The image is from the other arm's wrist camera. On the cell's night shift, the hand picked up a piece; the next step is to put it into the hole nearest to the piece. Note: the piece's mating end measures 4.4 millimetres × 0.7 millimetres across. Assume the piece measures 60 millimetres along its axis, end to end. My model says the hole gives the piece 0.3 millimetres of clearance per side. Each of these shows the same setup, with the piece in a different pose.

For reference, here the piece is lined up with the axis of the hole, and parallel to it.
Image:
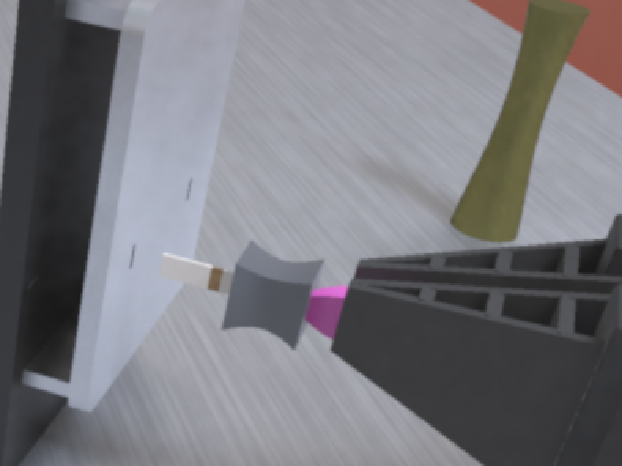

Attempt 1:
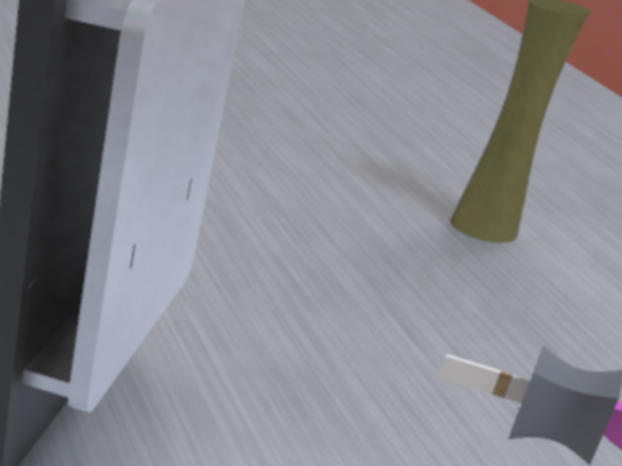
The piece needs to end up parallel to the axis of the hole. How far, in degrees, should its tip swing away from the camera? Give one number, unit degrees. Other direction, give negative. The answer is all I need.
-5

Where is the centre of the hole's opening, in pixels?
[132, 256]

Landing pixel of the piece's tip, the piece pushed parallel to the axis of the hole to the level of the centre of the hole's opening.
[126, 278]

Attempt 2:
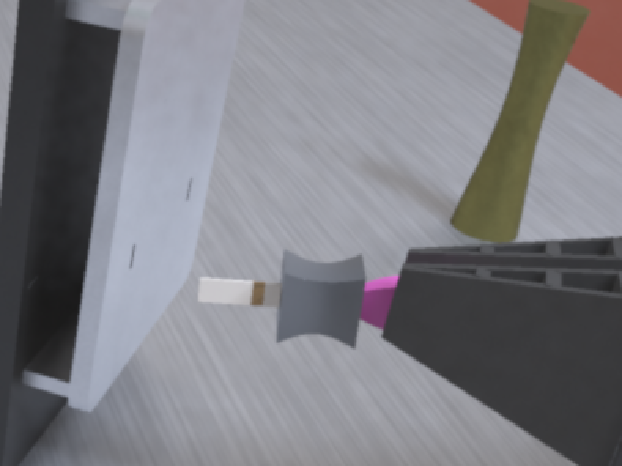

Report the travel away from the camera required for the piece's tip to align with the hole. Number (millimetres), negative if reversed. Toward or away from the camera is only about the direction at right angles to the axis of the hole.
4.6

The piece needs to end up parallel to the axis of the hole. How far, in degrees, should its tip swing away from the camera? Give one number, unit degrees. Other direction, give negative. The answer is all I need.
9

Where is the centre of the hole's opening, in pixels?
[132, 256]

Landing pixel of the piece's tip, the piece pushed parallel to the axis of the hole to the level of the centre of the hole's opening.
[123, 268]
